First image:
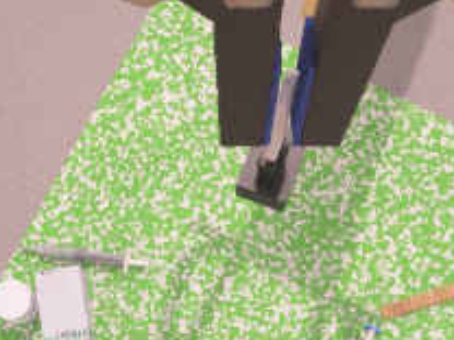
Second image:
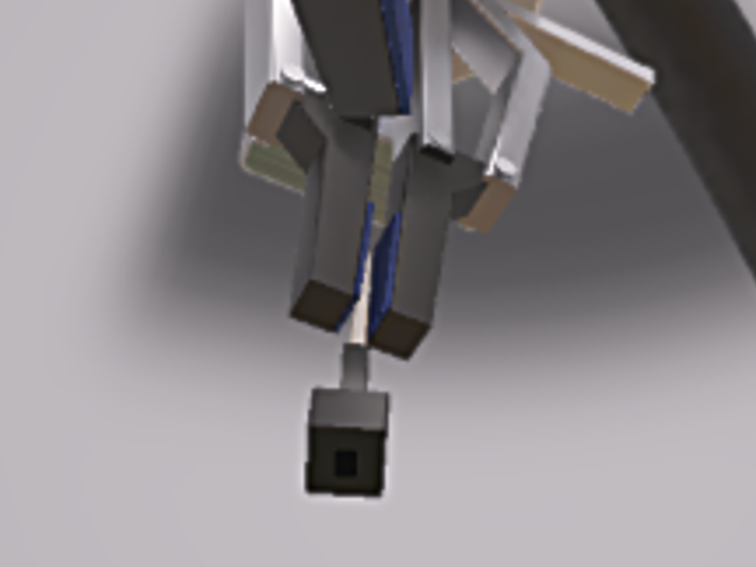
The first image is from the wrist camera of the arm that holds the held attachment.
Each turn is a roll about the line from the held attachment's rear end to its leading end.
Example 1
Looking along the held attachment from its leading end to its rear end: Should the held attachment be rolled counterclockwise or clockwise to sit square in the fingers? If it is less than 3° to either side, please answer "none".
Clockwise
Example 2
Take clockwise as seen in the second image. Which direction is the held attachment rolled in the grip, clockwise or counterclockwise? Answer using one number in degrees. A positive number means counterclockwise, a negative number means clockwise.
+22
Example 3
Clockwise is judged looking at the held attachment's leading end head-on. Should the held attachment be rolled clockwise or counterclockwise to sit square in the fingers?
Clockwise
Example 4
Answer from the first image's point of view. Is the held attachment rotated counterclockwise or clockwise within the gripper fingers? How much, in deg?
Clockwise, 22°
